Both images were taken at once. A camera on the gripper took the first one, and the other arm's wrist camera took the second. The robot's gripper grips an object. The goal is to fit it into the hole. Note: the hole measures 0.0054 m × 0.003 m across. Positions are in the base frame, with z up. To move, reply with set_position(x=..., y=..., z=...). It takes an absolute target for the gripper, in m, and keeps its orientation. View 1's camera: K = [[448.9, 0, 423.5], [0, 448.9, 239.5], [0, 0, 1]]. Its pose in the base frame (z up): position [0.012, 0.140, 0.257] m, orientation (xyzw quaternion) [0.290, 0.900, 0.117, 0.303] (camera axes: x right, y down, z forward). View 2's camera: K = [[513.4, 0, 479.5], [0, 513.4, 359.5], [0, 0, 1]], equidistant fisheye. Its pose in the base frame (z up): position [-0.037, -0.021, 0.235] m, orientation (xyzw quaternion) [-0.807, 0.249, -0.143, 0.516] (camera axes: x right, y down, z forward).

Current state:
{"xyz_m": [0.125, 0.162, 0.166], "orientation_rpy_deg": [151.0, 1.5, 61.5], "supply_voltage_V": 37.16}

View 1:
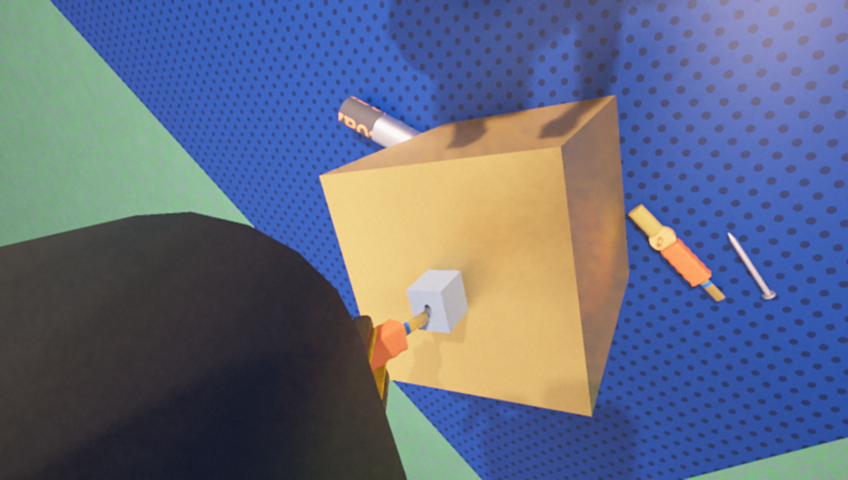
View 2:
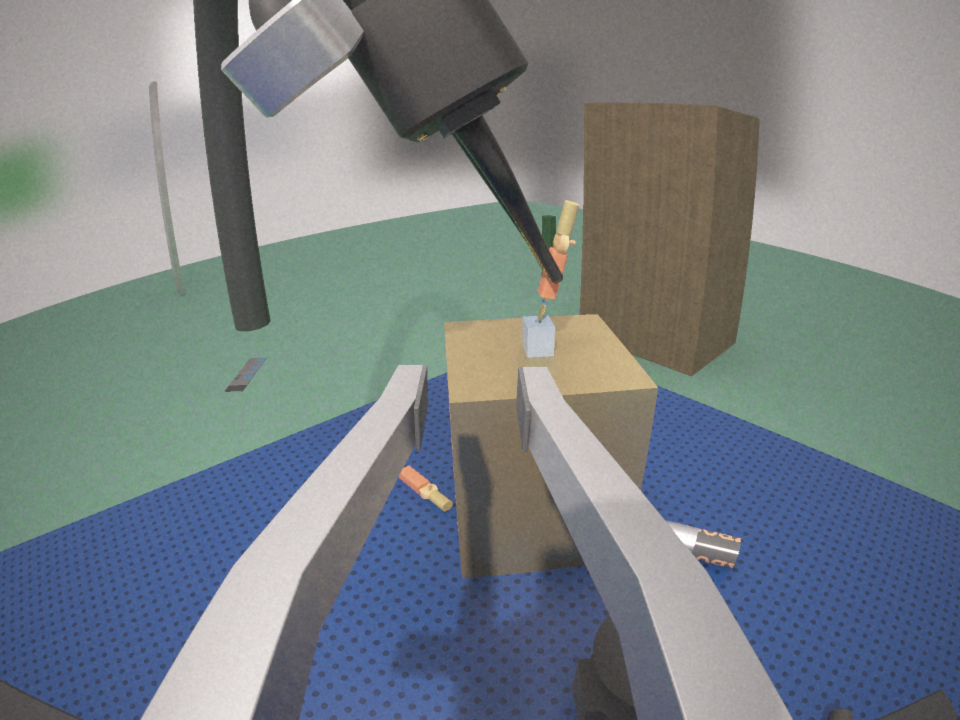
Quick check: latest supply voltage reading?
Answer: 37.16 V
